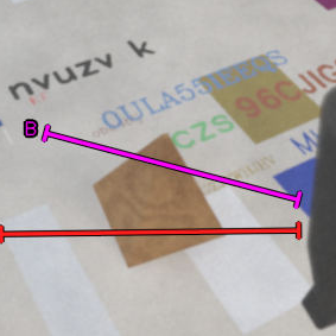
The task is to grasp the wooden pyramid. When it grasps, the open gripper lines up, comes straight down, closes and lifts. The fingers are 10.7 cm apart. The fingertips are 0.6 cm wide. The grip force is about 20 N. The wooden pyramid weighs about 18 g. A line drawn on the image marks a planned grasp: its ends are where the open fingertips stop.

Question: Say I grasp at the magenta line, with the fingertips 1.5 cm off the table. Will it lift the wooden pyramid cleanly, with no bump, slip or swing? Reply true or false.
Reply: false
